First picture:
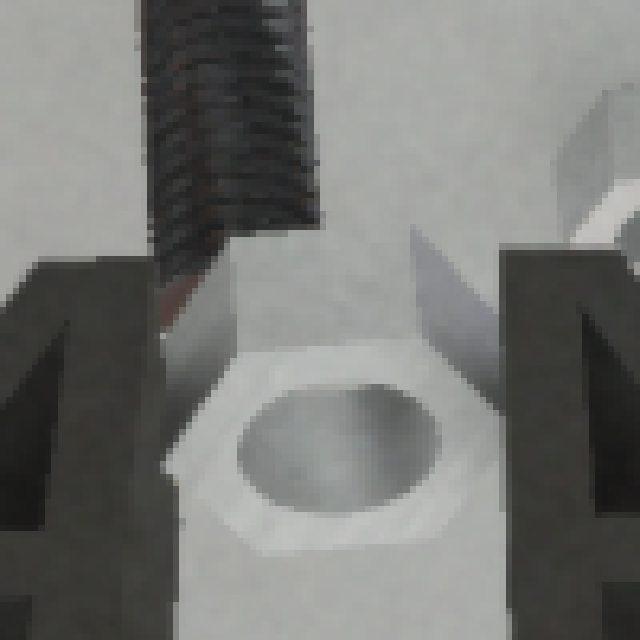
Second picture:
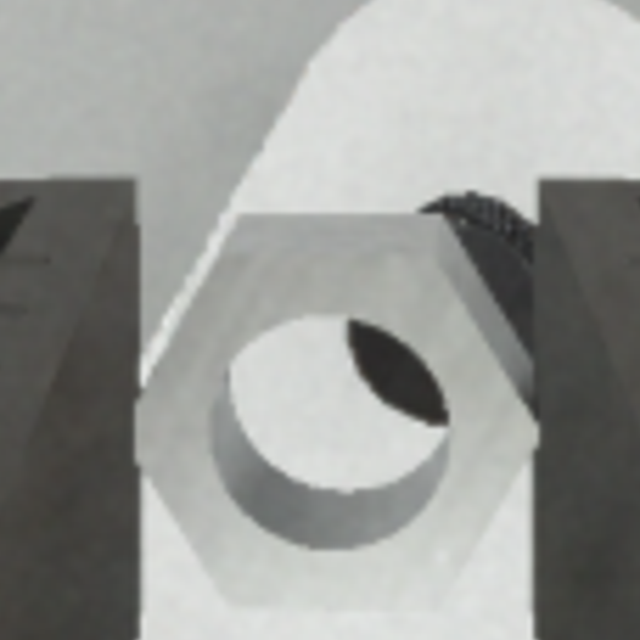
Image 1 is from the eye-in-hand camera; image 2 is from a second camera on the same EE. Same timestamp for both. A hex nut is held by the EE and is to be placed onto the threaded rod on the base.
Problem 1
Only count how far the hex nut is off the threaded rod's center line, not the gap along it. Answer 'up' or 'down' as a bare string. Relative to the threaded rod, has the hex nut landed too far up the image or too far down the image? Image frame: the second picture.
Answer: down
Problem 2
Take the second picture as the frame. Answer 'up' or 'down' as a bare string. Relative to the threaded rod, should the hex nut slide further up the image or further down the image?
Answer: up
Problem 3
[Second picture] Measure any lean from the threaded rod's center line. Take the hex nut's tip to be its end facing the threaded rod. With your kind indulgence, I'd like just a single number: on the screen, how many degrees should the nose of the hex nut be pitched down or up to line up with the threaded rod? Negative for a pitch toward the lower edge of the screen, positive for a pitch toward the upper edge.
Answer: -11°
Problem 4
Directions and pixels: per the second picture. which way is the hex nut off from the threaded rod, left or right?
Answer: left
